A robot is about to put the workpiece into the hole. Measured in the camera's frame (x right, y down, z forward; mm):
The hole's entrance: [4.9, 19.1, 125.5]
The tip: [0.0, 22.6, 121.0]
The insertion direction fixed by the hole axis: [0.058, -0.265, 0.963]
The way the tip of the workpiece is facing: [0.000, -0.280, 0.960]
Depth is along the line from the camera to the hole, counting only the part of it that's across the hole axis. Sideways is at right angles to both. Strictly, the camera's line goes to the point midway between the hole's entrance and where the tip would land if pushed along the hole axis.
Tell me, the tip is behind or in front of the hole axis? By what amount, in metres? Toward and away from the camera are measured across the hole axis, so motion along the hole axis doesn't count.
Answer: 0.0025 m behind
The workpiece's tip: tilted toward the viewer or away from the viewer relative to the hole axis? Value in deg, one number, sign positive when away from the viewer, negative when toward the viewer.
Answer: -1
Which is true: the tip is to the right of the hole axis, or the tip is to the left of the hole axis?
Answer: left
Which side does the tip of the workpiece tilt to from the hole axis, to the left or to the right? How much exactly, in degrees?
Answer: 3 degrees left
